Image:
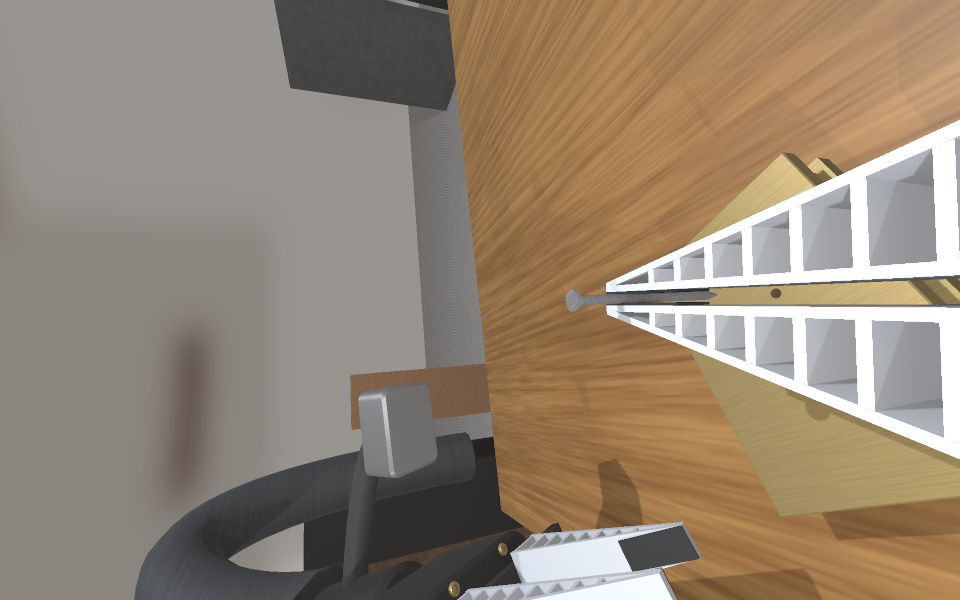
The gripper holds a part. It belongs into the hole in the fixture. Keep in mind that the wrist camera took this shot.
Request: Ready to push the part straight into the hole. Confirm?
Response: Yes. It's lined up and straight, so push it straight in.
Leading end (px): (716, 294)
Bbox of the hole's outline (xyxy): [770, 288, 781, 298]
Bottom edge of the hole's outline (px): (776, 298)
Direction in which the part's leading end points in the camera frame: [0.94, -0.03, 0.33]
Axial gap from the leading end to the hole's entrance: 27 mm
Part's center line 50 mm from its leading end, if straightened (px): (581, 298)
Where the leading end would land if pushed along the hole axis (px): (776, 293)
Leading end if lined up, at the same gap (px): (716, 294)
